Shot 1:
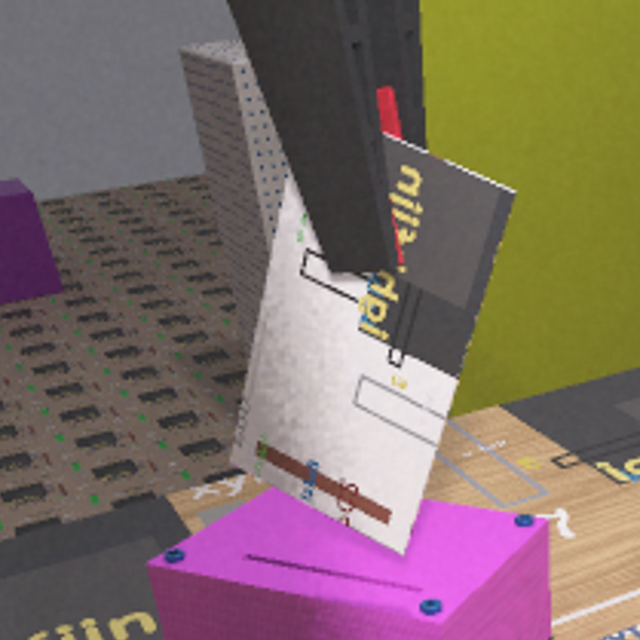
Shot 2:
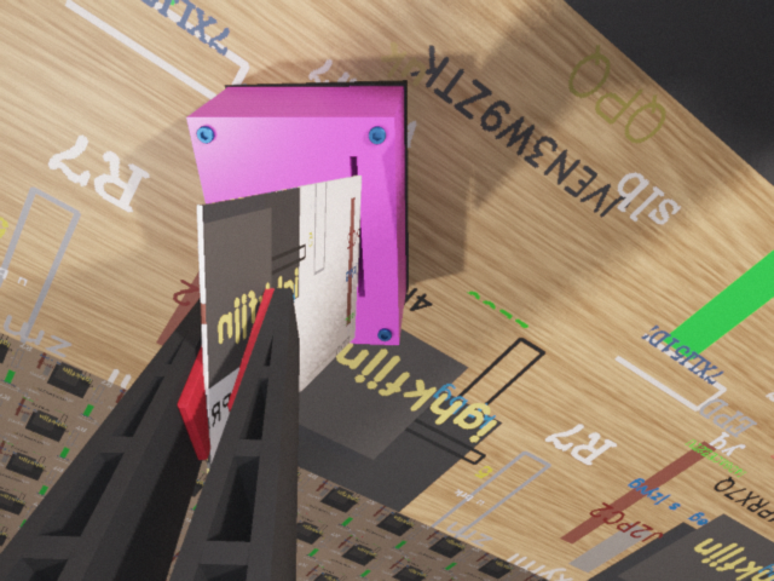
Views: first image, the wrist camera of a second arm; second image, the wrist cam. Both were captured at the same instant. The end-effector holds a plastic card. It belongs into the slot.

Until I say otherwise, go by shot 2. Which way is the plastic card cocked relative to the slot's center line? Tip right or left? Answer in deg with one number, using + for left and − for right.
-15
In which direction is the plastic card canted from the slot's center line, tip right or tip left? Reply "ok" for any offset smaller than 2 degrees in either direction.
Right
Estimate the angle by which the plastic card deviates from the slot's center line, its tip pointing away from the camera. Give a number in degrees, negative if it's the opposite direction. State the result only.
14
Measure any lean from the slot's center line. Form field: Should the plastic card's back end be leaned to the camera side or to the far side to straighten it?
The back end should be leaned 14° to the far side.
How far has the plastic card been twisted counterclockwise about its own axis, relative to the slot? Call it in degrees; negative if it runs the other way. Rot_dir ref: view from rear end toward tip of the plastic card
-1
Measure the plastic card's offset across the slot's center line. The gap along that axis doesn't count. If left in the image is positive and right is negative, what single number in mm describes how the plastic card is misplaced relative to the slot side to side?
-2.4 mm
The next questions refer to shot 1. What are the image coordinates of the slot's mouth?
(330, 572)
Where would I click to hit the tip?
(315, 508)
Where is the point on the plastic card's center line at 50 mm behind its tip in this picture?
(365, 312)
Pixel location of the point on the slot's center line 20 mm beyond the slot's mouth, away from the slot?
(320, 501)
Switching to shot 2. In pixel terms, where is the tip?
(357, 259)
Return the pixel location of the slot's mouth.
(357, 232)
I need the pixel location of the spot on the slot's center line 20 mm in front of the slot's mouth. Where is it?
(349, 260)
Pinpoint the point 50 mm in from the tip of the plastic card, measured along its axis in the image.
(289, 300)
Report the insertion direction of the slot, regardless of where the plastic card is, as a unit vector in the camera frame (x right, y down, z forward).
[0.10, -0.55, 0.83]
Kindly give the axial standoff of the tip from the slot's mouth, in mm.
19.1 mm
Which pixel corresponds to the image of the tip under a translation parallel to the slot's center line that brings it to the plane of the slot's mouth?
(364, 232)
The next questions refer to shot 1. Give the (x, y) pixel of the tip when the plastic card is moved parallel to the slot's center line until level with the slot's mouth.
(324, 576)
